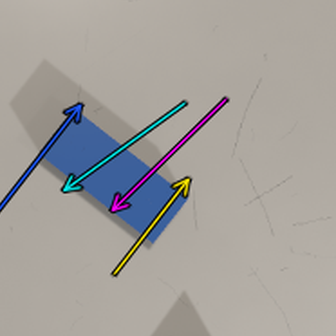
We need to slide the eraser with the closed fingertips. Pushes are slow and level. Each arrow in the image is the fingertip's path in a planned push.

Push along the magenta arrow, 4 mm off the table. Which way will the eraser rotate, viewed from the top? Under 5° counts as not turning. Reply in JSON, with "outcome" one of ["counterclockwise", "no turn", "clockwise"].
{"outcome": "clockwise"}
